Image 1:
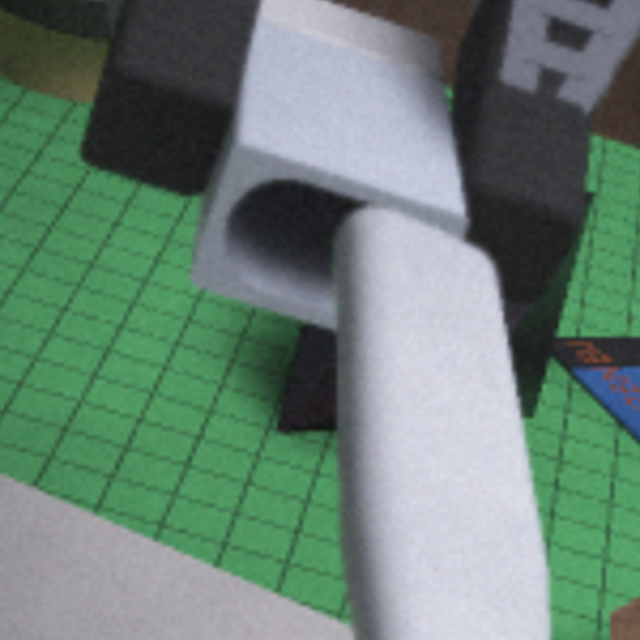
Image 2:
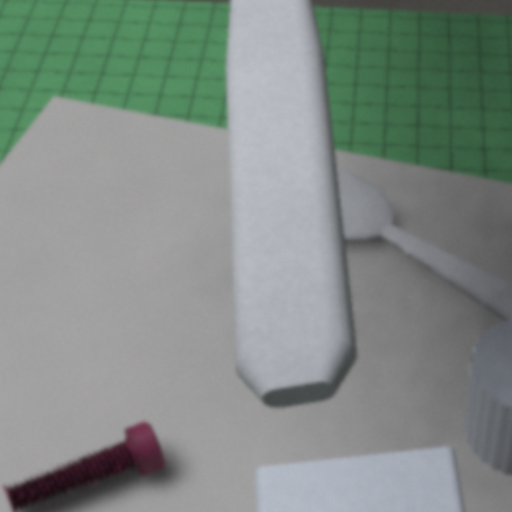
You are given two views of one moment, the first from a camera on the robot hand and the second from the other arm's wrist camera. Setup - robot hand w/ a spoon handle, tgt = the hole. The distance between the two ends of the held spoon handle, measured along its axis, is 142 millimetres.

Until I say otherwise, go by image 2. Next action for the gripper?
Twist the spoon handle 6° counterclockwise, as seen from its rear end. Move the spoon handle 4.9 mm right and 5.4 mm farther from the camera. Then slide it straight in.

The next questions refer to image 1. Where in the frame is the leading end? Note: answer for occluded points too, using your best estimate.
[414, 242]

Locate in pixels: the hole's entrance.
[328, 251]

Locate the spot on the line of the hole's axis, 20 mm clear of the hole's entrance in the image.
[329, 351]

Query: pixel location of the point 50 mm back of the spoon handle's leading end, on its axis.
[444, 553]

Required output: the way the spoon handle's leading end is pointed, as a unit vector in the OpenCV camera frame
[-0.11, -0.44, 0.89]

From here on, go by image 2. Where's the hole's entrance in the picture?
[358, 489]

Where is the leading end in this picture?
[299, 395]

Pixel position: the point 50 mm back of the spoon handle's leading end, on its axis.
[275, 66]

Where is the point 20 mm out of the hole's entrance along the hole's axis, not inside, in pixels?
[341, 329]

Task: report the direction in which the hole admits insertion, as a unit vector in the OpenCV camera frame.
[0.12, 0.80, -0.59]

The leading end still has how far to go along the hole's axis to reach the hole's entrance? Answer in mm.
8.1 mm

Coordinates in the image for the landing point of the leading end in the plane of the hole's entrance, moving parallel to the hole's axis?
[304, 465]

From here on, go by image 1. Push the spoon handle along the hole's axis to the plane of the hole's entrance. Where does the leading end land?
[410, 206]
